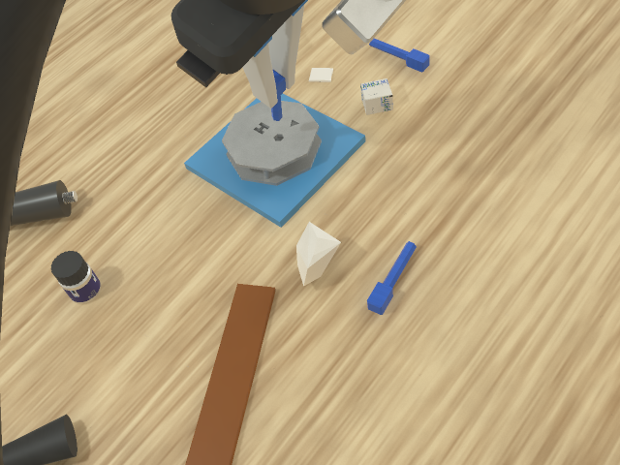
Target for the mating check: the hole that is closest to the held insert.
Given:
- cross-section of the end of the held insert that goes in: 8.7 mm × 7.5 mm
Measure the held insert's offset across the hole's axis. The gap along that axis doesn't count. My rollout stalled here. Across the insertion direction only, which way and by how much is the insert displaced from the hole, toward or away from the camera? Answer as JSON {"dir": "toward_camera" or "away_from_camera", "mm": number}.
{"dir": "toward_camera", "mm": 3.1}

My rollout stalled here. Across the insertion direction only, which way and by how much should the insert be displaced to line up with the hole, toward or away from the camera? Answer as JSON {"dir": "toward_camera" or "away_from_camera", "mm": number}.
{"dir": "away_from_camera", "mm": 3.1}

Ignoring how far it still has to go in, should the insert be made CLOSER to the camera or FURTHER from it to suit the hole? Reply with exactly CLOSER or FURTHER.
FURTHER

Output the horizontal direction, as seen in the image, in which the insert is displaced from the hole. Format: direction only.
right

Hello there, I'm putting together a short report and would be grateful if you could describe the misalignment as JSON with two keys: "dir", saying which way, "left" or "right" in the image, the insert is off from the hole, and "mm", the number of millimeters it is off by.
{"dir": "right", "mm": 2.6}

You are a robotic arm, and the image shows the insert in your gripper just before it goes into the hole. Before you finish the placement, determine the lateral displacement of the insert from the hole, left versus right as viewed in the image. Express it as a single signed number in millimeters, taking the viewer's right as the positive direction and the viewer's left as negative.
+2.6 mm

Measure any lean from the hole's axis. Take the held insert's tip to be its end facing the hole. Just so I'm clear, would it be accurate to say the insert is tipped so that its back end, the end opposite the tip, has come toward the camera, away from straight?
Yes

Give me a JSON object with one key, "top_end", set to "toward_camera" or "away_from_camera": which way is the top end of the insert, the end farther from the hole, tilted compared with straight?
{"top_end": "toward_camera"}
